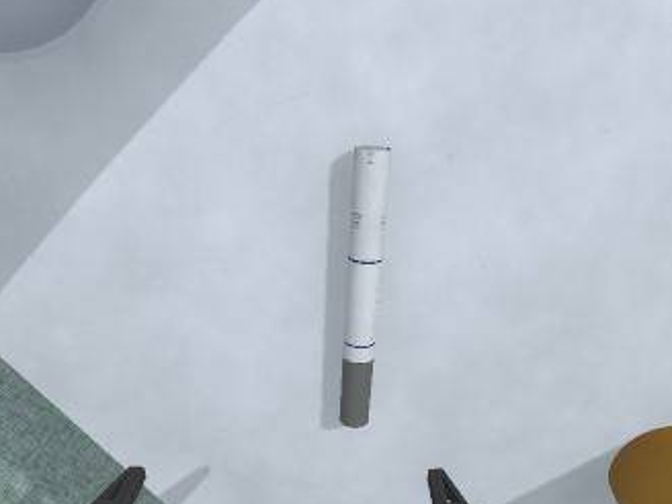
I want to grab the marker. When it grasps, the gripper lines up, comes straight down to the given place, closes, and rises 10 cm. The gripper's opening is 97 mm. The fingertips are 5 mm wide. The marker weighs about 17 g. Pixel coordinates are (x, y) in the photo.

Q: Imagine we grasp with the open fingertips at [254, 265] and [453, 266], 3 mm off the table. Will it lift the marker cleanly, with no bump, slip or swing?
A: Yes
